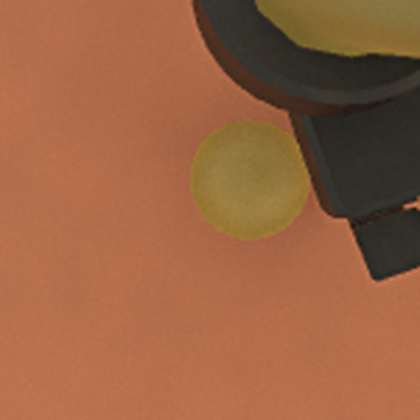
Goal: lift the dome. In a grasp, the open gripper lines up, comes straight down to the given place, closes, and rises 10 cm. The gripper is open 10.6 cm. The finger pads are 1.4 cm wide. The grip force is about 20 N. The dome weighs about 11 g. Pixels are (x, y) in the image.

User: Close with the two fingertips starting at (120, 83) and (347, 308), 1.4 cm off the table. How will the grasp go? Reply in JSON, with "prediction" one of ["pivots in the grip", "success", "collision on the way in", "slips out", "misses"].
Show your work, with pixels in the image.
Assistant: Way in: clear.
The fingers overlap it by 0.6 cm from their tips.
They meet a corner or a slope.
That's too steep for friction to hold.
Answer: {"prediction": "slips out"}
